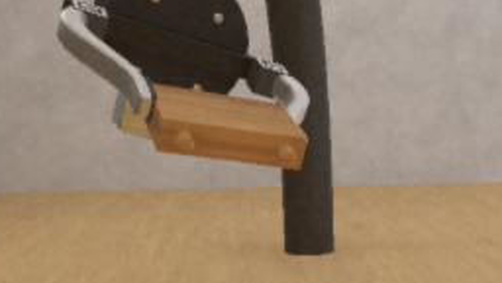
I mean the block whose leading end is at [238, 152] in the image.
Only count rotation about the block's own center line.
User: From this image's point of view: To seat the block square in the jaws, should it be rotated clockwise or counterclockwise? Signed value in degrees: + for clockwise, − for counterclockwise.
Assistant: 7
